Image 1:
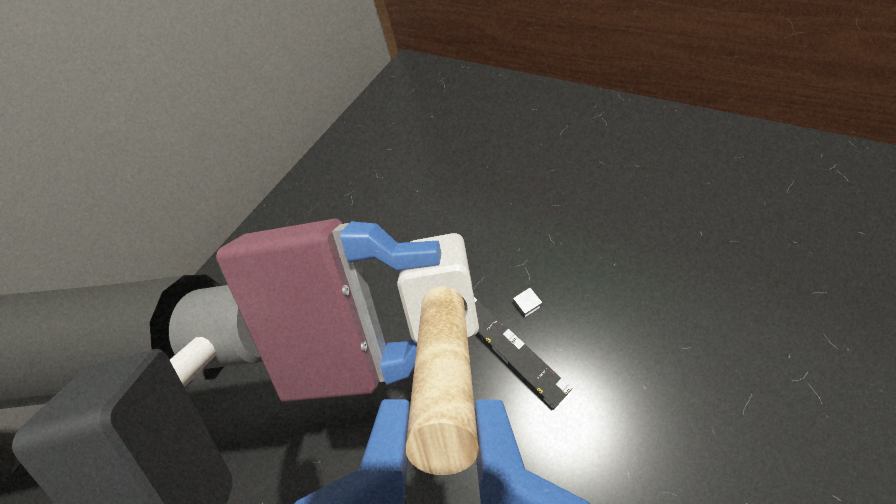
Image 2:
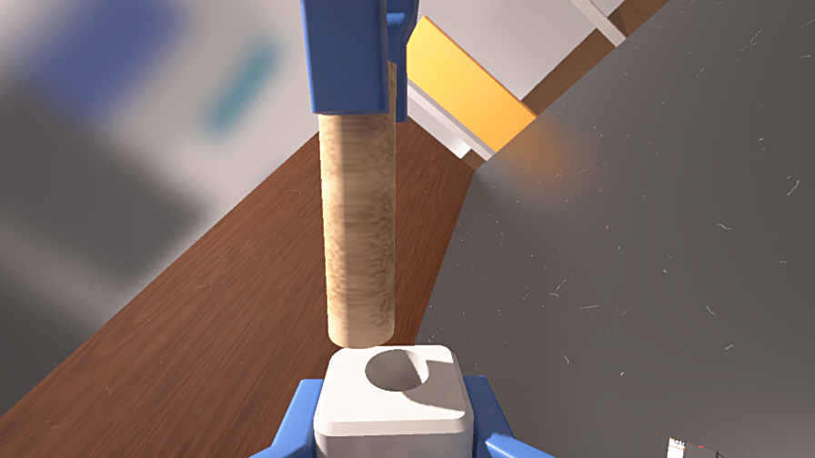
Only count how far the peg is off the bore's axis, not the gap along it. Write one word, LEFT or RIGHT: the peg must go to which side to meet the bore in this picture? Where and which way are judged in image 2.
RIGHT
